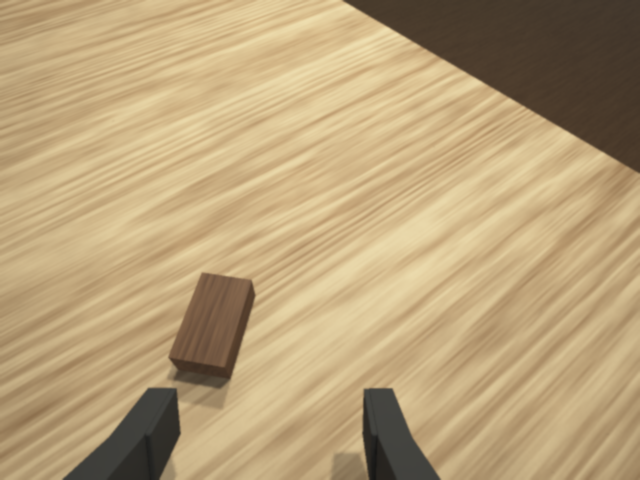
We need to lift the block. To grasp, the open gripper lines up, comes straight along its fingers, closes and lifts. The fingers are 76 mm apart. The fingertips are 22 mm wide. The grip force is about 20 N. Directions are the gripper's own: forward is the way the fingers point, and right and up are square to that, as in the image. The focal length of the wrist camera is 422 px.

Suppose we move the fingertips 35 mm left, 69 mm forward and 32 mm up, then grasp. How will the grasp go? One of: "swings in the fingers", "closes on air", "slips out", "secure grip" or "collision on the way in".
secure grip

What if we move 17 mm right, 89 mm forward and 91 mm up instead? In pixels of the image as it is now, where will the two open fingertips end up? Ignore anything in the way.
(247, 171) and (381, 172)
